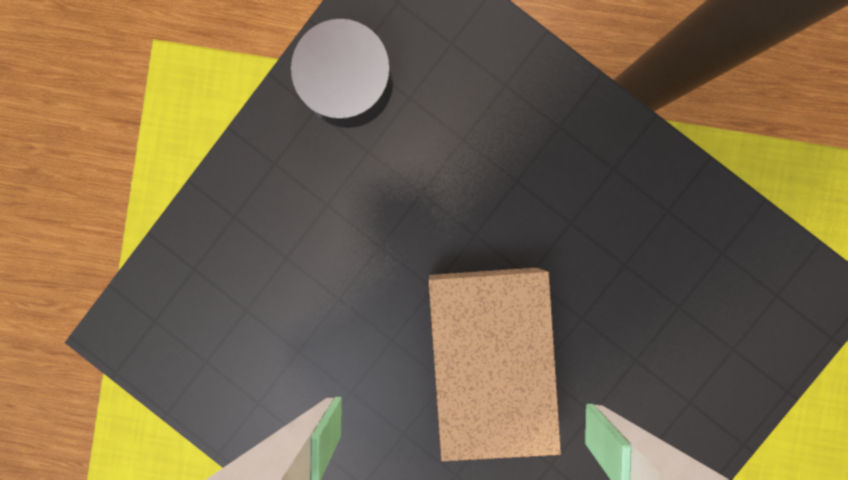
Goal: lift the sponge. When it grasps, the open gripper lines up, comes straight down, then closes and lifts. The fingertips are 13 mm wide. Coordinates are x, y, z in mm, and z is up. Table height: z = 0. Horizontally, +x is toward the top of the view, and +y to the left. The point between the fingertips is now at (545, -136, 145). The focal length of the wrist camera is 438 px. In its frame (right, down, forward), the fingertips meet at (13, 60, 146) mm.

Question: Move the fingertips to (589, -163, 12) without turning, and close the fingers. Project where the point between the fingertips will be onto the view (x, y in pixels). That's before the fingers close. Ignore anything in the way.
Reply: (492, 261)

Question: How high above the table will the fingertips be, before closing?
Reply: 12 mm

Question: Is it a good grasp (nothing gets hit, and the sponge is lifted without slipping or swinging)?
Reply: No

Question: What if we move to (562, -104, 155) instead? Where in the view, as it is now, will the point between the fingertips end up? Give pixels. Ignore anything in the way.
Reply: (359, 380)

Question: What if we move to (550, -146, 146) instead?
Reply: (494, 408)

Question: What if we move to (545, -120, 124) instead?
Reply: (417, 396)

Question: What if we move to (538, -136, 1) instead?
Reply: (449, 337)

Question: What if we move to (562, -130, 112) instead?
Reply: (442, 343)

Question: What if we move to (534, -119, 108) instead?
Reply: (417, 406)

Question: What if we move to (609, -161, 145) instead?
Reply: (539, 227)

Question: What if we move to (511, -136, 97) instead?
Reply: (455, 450)
